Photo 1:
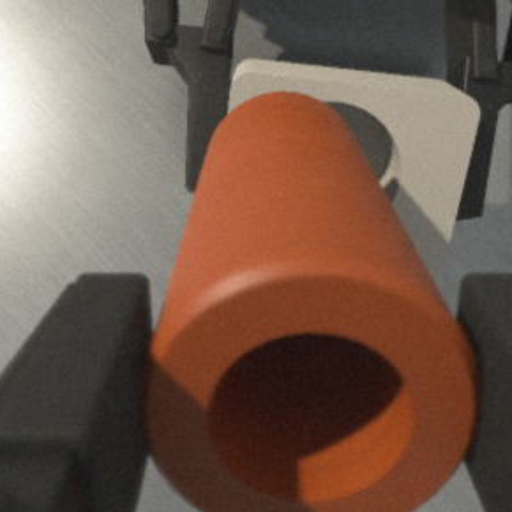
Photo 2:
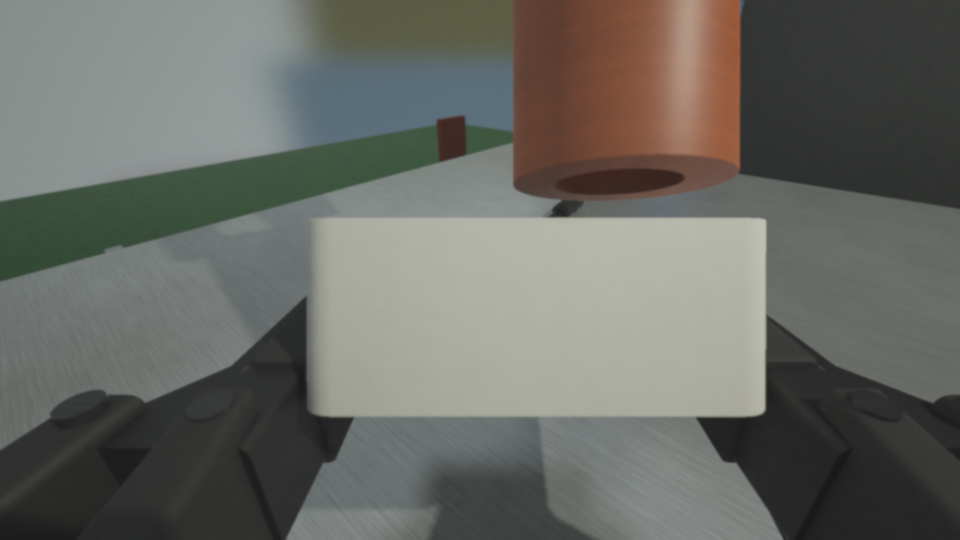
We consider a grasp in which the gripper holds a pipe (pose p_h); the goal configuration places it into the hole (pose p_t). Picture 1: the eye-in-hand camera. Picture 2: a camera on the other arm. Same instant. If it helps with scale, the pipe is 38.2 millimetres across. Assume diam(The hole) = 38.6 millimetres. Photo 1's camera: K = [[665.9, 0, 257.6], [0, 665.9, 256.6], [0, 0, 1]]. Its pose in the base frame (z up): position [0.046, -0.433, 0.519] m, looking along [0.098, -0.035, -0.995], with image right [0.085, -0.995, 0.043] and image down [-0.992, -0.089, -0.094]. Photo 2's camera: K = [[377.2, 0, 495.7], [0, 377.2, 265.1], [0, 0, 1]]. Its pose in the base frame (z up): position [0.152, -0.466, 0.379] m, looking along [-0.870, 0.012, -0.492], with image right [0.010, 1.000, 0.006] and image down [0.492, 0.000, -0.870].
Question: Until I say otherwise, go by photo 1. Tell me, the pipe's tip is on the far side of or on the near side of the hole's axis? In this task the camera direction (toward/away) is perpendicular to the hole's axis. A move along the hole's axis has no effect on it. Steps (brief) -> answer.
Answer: Photo 1: tip at x=282, y=169, hole at x=327, y=175
Photo 2: tip at x=616, y=183, hole at x=546, y=233
Let g be the gap along the axis, d the offset away from photo 1's camera, and s the offset to the right in photo 1
s ≈ -10.8 mm
In photo 1 it looks -4.9 mm out along the axis: 0.3 g + 0.95 d + 0.1 s = -4.9
In photo 2 it looks 8.9 mm out along the axis: 1.0 g - 0.07 d + 0.04 s = 8.9
Solving: g = 8.9 mm, d = -6.8 mm
Answer: near side

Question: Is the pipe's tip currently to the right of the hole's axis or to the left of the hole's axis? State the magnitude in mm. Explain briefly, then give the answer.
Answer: Tip at x=282, y=169, hole at x=327, y=175
Gap along the axis ≈ 8.8 mm
Pushed straight in, it lands at x=281, y=159
Its miss has a component of 41.4 px left
Scale that way ≈ 3.85 px/mm
Offset = 41.4 / 3.85 = 10.8 mm
Answer: 10.8 mm left
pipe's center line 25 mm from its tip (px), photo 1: x=286, y=202
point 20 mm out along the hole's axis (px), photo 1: x=335, y=200
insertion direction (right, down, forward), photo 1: [0.00, -0.40, 0.92]
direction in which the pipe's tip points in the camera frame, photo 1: [0.00, -0.40, 0.92]
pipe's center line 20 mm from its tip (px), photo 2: x=616, y=75
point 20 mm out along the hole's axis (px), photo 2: x=546, y=128
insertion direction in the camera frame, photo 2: [0.00, 1.00, 0.01]
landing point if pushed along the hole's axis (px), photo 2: x=616, y=231

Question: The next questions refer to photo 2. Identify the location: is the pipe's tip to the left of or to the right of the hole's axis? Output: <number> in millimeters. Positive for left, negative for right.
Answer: -12.8

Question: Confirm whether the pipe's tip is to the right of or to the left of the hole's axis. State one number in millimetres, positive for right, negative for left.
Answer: 12.8
